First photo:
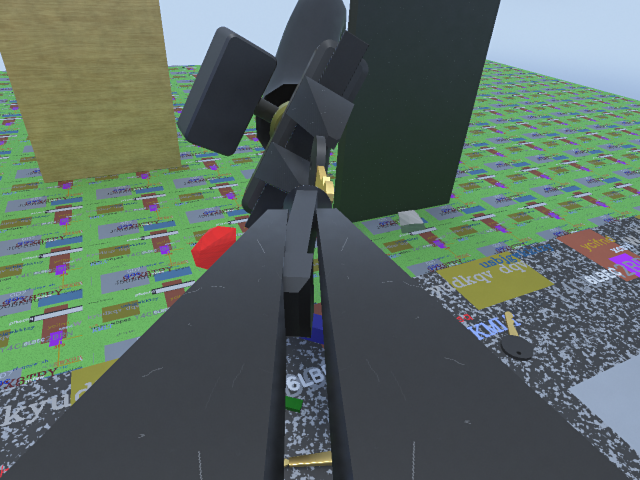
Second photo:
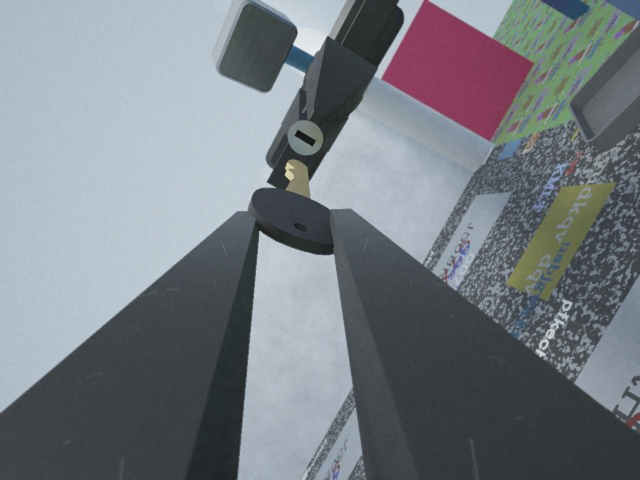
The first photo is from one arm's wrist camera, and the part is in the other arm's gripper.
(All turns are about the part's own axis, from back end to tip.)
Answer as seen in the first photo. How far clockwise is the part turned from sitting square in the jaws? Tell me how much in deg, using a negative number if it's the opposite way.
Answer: -23
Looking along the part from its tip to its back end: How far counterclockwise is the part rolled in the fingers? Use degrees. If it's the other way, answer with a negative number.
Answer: +23
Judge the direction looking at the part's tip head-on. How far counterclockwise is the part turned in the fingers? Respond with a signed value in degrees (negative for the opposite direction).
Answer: +23
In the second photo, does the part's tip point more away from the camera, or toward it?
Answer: Away
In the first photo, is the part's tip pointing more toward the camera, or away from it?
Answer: Toward
